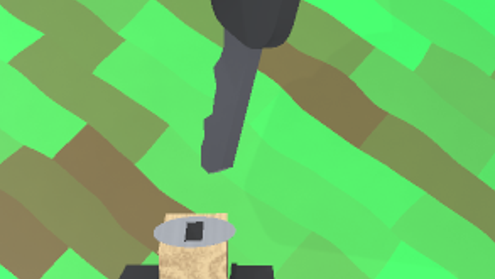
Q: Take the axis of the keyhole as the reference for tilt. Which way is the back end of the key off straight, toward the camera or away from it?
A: Toward the camera, by 16.0°.

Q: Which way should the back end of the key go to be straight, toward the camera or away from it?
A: Away from the camera, by 16.0°.

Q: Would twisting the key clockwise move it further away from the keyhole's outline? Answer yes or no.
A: No

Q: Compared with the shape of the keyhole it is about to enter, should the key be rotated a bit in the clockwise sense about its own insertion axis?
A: Yes

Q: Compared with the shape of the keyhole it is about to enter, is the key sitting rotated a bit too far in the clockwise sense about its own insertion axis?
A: No

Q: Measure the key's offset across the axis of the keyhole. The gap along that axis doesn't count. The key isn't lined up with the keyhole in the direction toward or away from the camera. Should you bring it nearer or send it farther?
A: Farther

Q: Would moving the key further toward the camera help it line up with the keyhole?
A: No

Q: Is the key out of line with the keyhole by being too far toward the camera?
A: Yes

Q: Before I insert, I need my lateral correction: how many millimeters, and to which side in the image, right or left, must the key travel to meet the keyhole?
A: 3 mm, left

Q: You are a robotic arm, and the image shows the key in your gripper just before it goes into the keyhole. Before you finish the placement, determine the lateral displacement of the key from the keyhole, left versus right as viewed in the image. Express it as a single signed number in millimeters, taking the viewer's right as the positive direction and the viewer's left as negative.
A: +3 mm

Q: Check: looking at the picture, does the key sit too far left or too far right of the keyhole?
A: Too far right

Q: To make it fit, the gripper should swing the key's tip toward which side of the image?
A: Right
